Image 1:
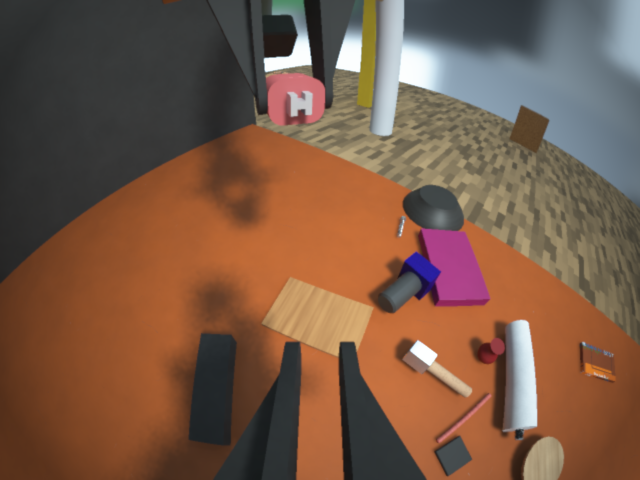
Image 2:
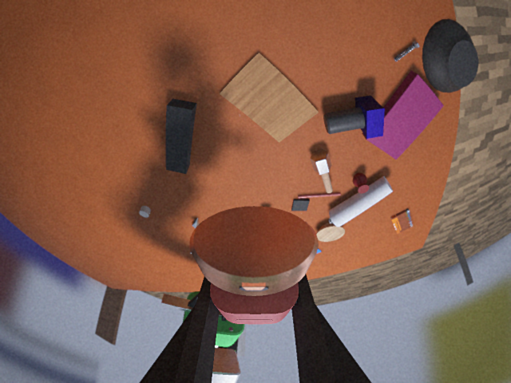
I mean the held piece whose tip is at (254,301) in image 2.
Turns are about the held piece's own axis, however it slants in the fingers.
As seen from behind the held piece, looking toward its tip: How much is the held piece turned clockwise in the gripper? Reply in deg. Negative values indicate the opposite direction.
0

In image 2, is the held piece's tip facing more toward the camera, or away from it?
away
